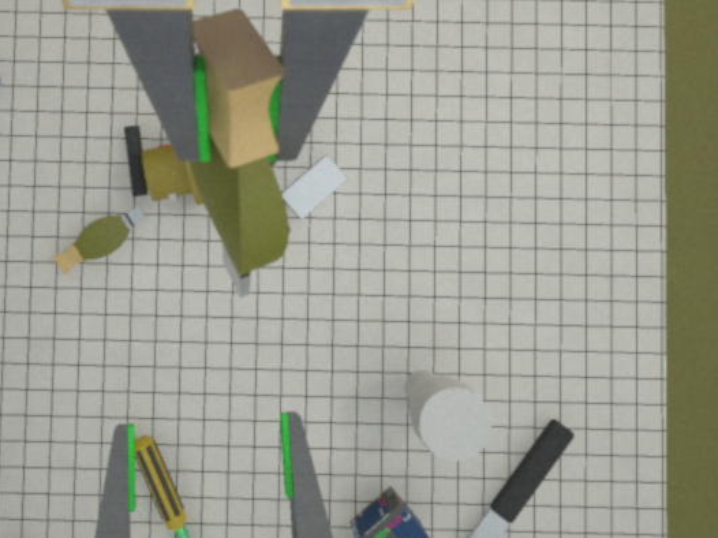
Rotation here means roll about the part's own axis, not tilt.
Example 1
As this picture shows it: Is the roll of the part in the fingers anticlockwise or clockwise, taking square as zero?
Anticlockwise
